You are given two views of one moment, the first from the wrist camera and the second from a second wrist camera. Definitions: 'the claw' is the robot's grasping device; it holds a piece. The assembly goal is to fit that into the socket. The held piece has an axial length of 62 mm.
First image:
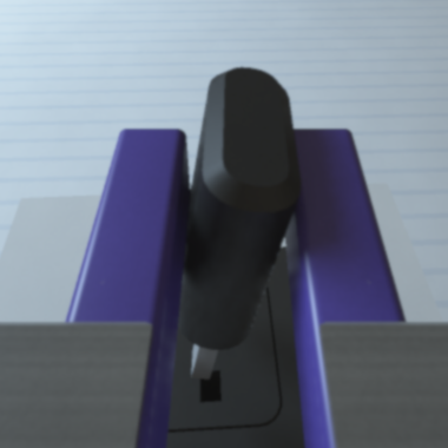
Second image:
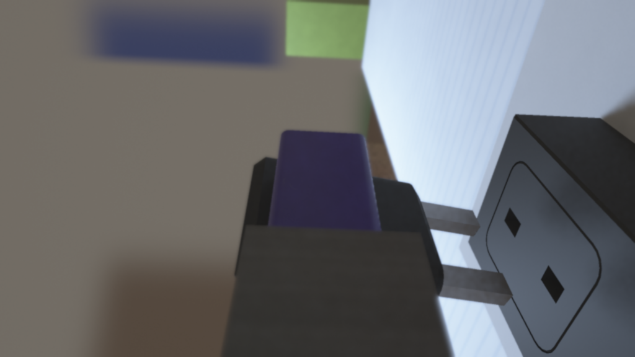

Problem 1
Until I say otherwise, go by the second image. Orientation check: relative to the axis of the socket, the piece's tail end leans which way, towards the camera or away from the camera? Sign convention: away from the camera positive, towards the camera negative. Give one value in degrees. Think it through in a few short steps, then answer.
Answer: If it were straight, the piece would be seen about 64° from end-on
It's seen about 57° from end-on
Its tail end leans 64 - 57 = 7° towards the camera, so its tip points away from the camera
Answer: -7

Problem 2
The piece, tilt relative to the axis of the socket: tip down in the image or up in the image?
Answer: down

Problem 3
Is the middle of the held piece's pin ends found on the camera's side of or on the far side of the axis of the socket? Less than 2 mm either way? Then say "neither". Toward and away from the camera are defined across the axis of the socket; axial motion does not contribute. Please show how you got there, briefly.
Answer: The second image: tip at (488, 253), socket at (530, 250)
The first image: tip at (203, 320), socket at (209, 342)
Let g be the gap along the axis, d the offset away from the second image's camera, and s the offset downward in the second image
s ≈ 1.1 mm
In the second image it looks 9.5 mm out along the axis: 0.86 g + 0.51 d = 9.5
In the first image it looks -1.2 mm across the axis (right is positive): -0.67 d - 0.75 s = -1.2
Solving: g = 10.7 mm, d = 0.6 mm
Answer: neither

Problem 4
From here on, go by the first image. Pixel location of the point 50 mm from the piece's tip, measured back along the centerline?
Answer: (240, 170)

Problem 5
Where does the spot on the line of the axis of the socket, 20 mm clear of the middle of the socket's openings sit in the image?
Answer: (206, 296)

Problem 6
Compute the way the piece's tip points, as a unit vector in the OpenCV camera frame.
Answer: [-0.17, 0.77, 0.62]

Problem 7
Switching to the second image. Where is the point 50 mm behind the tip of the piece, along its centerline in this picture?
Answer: (295, 222)

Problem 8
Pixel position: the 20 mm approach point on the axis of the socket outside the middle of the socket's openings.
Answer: (453, 248)

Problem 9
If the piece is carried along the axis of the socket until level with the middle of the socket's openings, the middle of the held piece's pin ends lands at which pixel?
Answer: (529, 254)

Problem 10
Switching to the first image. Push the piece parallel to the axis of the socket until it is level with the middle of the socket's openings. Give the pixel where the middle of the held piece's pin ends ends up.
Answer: (204, 343)
